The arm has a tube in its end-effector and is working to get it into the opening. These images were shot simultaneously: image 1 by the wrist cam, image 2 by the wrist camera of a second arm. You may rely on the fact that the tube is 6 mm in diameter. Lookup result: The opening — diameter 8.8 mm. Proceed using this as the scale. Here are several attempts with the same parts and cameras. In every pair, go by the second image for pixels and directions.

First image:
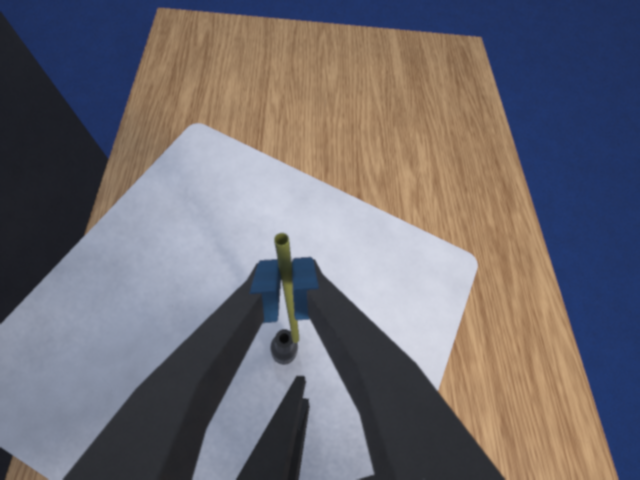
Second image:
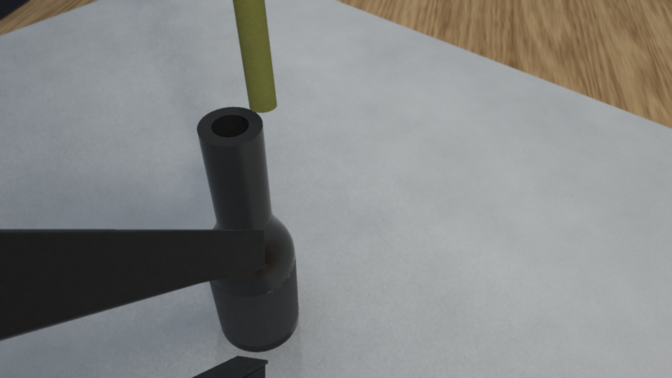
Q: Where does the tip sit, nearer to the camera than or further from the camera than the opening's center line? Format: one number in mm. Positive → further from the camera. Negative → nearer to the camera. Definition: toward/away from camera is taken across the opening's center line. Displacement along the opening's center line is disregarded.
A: -6
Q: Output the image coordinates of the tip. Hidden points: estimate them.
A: (263, 105)
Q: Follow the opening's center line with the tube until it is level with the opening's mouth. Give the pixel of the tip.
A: (266, 136)
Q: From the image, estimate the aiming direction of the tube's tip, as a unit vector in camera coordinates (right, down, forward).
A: [0.03, 0.77, 0.63]

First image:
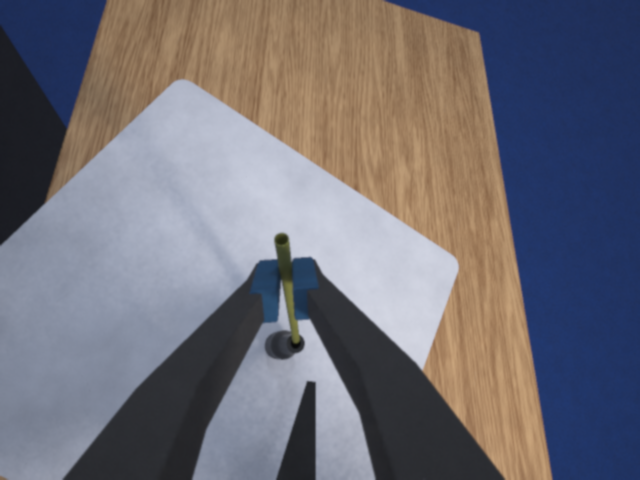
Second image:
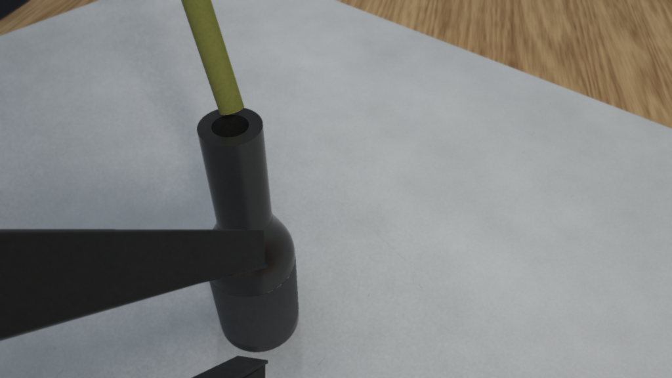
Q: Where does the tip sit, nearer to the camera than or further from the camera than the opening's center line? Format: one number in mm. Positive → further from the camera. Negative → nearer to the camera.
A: 3
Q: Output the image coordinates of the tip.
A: (231, 109)
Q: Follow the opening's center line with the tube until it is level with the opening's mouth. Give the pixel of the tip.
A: (233, 117)
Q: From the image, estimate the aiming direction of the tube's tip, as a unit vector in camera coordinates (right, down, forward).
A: [0.20, 0.85, 0.49]
